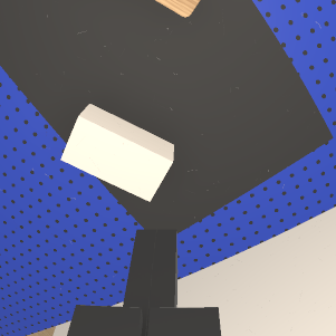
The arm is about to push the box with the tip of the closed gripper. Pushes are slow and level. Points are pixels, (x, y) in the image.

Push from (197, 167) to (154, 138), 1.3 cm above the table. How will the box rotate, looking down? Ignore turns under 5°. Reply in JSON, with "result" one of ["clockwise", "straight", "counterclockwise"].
{"result": "counterclockwise"}
